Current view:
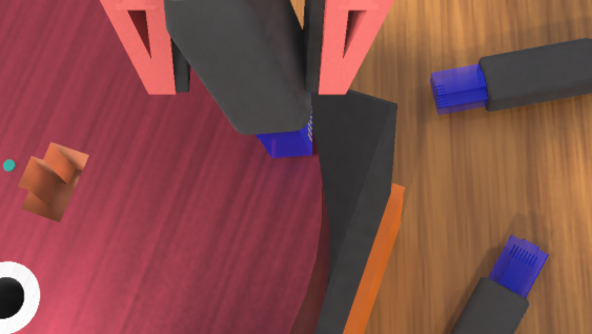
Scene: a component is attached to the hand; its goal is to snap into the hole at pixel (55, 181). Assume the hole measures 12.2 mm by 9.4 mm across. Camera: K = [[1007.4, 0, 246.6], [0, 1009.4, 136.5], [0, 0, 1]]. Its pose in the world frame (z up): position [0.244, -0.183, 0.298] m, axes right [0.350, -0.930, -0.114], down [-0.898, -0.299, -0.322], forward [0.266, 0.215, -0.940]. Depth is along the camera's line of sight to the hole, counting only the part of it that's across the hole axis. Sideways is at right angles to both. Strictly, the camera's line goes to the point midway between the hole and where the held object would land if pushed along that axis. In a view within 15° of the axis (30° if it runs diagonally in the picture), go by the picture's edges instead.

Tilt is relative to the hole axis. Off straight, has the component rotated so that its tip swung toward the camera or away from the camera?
Toward the camera
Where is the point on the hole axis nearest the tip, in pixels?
[53, 180]
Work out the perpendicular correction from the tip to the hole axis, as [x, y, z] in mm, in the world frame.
[-21.6, 33.9, 0.0]
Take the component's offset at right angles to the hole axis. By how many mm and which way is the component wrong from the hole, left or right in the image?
38.1 mm right
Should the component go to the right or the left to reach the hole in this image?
The left
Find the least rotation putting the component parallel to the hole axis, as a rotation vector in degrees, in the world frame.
[8, 0, 0]
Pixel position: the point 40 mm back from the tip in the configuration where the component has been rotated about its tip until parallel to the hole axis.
[269, 16]
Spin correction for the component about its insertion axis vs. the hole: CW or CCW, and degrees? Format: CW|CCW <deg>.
CW 21
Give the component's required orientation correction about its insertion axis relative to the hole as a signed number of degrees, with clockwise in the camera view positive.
21°
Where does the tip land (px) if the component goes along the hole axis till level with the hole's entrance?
[292, 125]
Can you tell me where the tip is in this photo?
[291, 123]
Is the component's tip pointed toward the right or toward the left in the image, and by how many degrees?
Toward the right, 5°
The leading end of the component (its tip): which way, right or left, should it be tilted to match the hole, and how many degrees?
Left, 5°
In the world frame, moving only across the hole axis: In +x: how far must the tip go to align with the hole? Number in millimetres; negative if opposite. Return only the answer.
-21.6
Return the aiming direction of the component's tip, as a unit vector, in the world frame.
[0.01, -0.13, -0.99]
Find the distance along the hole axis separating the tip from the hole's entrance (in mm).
0.9 mm
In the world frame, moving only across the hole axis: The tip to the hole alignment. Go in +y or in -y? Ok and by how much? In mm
+y, 33.9 mm
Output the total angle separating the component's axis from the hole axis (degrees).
8°
